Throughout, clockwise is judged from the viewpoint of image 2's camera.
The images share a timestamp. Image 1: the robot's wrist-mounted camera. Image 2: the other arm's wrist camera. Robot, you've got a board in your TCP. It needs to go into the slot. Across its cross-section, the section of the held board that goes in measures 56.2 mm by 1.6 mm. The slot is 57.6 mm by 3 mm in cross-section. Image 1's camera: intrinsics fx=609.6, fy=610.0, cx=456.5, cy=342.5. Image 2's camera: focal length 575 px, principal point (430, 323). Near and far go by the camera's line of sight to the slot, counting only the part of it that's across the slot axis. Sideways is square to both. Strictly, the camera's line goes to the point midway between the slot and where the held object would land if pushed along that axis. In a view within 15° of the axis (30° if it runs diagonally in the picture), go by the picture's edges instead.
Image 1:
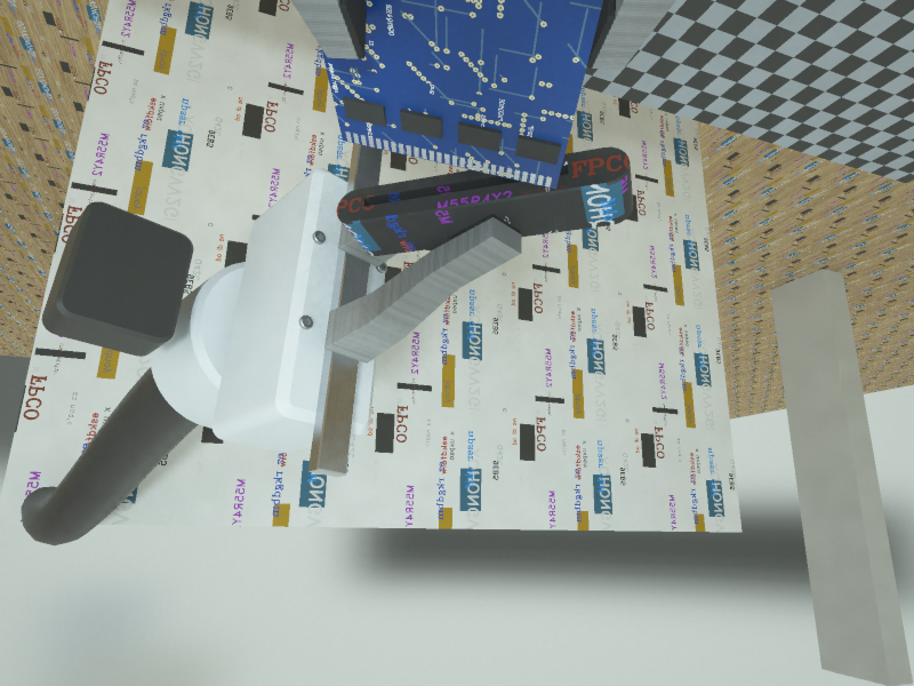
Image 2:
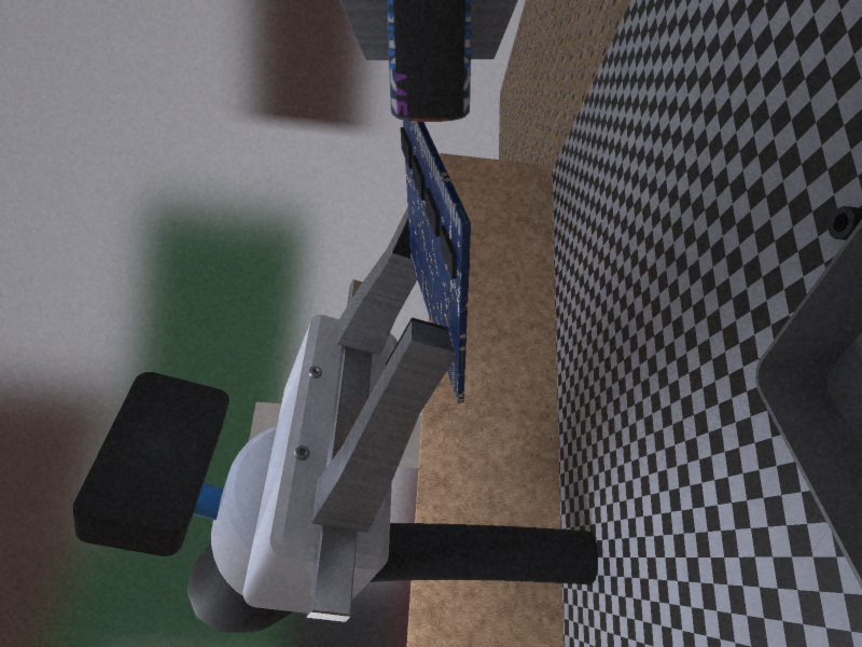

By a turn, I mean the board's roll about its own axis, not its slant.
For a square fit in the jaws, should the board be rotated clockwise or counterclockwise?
Clockwise
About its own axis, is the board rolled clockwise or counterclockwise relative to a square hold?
Counterclockwise
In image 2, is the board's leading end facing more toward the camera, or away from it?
Toward
